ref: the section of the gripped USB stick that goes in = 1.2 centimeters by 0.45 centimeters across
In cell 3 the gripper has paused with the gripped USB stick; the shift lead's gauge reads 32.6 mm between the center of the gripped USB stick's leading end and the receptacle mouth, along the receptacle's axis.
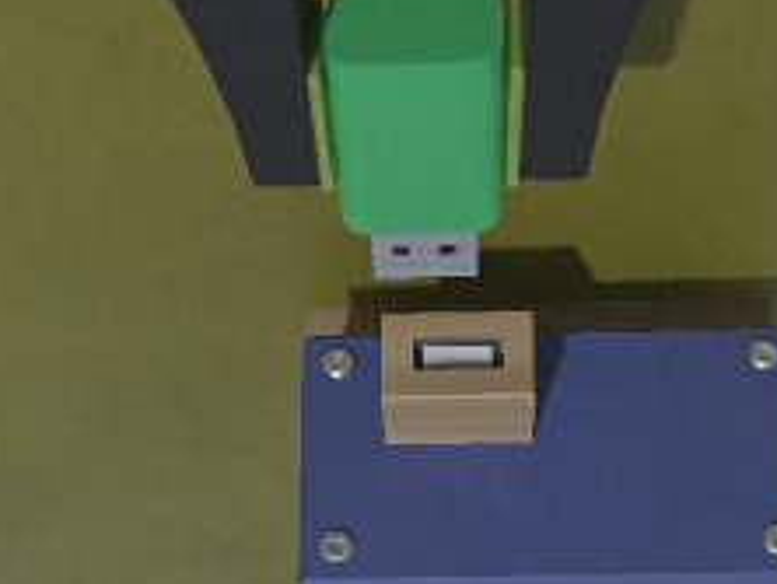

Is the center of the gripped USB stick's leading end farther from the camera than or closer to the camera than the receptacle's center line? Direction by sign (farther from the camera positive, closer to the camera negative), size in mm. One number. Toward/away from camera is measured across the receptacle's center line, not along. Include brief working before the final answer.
Tip at (426, 261), receptacle at (457, 353)
Gap along the axis ≈ 32.6 mm
Pushed straight in, it lands at (431, 392)
Its miss has a component of 37.9 px closer to the camera
Scale that way ≈ 6.55 px/mm
Offset = 37.9 / 6.55 = 5.8 mm
Answer: -5.8
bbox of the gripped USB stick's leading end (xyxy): [374, 243, 477, 279]
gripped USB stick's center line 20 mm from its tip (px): (420, 155)
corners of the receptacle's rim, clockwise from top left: (412, 338), (502, 336), (503, 368), (412, 370)
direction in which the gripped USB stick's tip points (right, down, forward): [0.05, 0.32, 0.95]
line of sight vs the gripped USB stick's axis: 33°
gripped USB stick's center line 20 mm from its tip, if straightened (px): (421, 156)
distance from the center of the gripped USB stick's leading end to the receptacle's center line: 6.9 mm
